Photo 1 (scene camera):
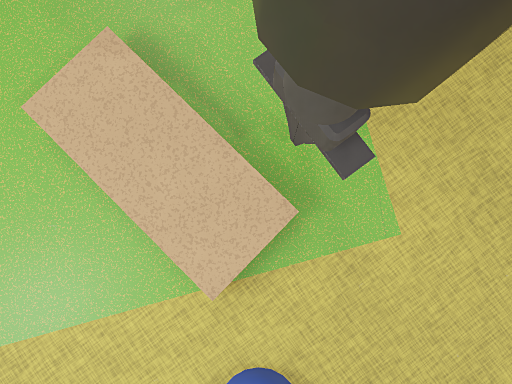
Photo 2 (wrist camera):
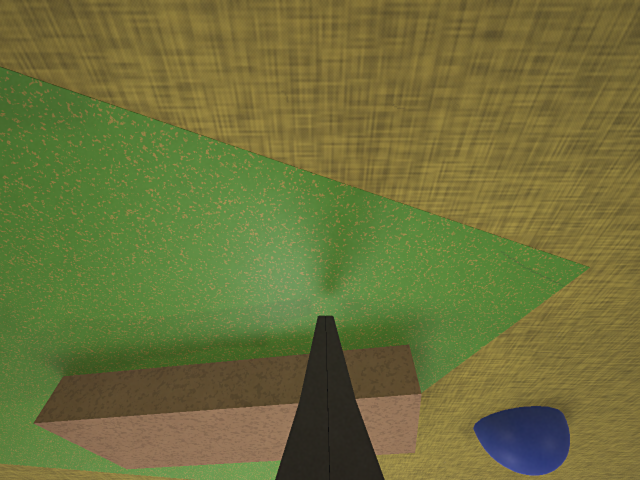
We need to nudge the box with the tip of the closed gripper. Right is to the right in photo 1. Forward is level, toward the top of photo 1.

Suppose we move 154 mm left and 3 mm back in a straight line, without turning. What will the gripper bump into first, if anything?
The box
